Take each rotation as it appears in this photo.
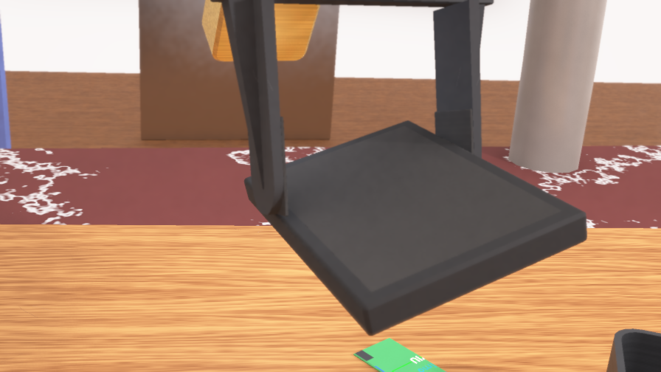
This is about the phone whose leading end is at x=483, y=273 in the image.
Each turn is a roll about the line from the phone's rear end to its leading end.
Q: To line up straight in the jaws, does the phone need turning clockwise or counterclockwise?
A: clockwise
